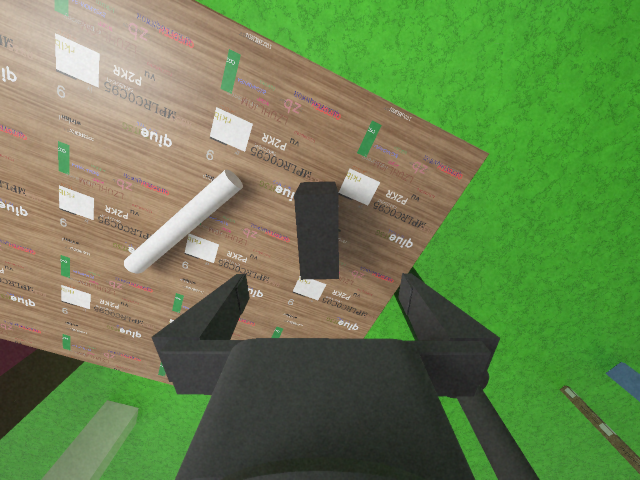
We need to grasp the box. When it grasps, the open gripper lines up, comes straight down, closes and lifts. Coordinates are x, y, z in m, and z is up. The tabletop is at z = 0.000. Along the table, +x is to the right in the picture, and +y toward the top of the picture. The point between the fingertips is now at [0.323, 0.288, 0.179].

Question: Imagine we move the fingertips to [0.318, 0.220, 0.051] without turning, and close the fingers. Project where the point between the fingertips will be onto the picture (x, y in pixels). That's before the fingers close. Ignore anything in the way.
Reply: [318, 271]

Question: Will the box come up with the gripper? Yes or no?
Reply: Yes

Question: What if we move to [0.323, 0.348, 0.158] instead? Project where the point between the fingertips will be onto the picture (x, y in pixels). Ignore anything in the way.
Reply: [324, 176]

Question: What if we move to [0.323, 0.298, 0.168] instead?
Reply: [323, 262]
